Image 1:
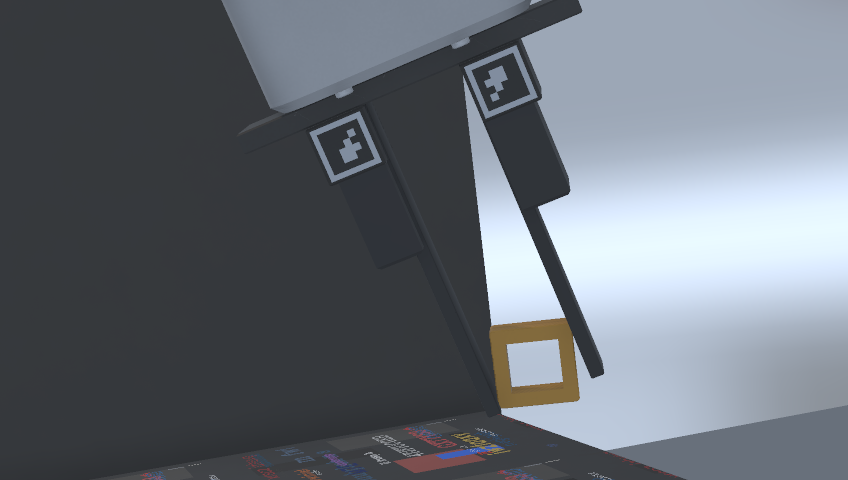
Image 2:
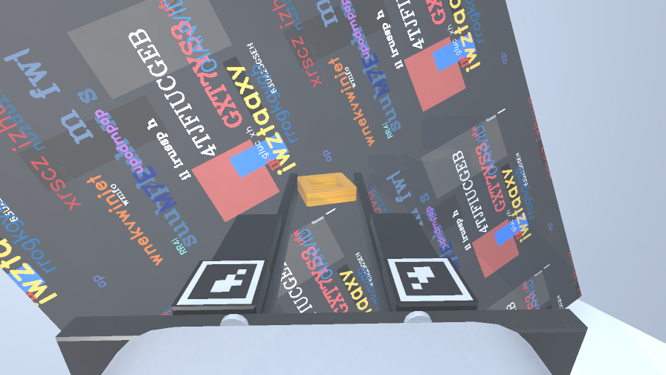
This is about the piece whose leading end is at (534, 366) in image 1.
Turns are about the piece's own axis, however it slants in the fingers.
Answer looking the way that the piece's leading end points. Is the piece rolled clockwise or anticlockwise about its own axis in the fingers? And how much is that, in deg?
anticlockwise, 16°
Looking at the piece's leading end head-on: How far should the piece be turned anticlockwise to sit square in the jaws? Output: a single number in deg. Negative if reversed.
16
